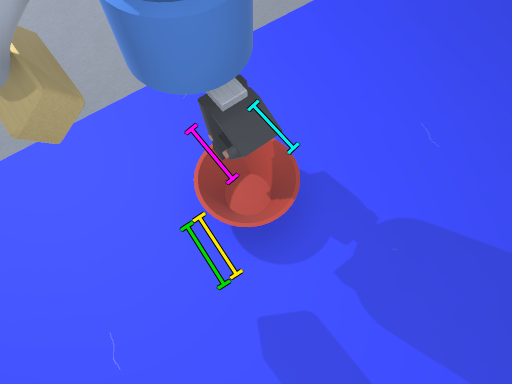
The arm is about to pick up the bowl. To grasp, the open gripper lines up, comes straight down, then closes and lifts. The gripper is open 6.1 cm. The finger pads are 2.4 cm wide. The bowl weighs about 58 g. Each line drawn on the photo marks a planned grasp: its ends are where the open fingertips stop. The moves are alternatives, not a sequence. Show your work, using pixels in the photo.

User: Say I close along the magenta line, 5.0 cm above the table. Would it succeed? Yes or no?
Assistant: Open fingertips: [191, 129] and [232, 178]
Way in: clear.
Between the pads: nothing. They close 1.1 cm short of it.
Answer: No

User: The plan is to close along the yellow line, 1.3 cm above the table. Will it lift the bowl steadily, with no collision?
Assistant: Open fingertips: [199, 217] and [236, 274]
Way in: a finger hits the bowl at [204, 200].
Answer: No
